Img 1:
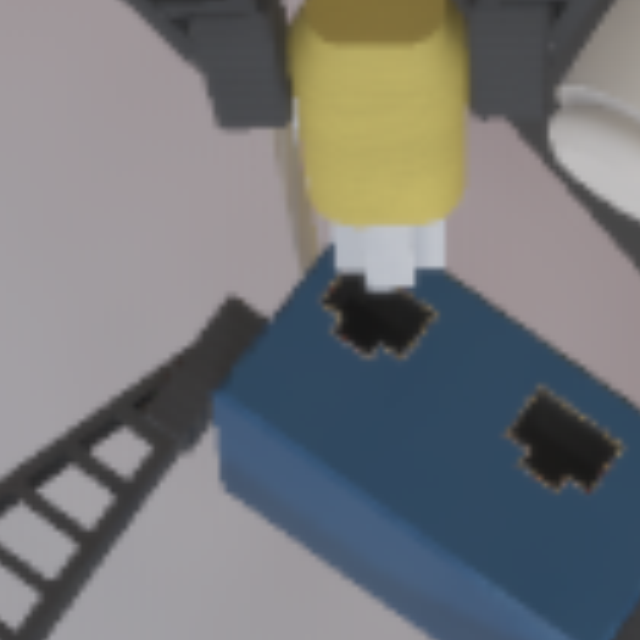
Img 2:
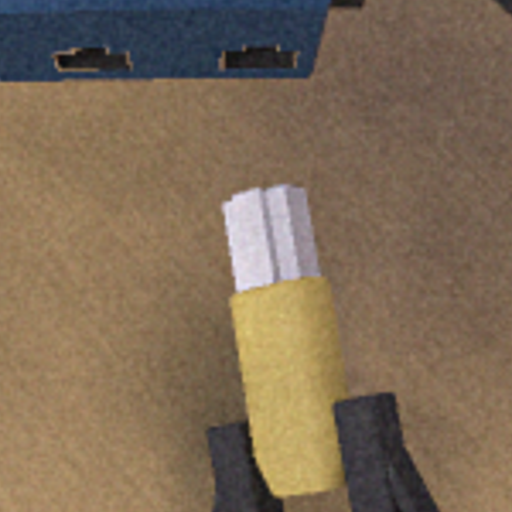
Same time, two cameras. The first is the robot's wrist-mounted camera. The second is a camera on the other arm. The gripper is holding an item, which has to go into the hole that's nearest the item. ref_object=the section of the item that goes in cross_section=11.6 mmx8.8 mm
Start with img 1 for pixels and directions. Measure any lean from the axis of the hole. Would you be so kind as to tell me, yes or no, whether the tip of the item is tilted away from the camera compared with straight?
No

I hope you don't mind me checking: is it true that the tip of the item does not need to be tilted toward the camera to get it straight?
Yes

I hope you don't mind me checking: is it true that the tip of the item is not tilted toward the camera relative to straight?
No

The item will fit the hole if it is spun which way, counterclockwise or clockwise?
clockwise

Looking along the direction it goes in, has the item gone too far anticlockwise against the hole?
Yes

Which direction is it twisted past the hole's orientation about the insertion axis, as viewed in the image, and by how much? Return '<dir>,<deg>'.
counterclockwise,36

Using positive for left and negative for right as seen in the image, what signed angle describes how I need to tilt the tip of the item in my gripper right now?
7°
